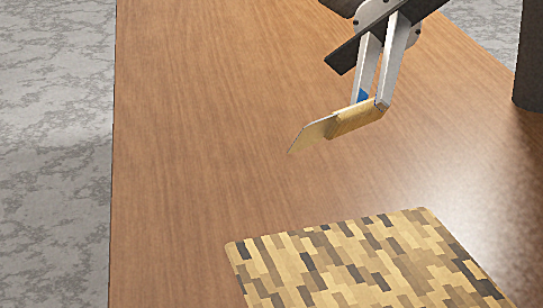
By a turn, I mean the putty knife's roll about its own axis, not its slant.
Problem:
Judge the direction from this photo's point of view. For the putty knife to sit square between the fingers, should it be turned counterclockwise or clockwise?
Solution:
clockwise
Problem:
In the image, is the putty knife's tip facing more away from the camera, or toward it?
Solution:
toward
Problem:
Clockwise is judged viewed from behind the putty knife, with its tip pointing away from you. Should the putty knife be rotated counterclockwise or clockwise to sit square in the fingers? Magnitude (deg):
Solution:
counterclockwise, 20 degrees
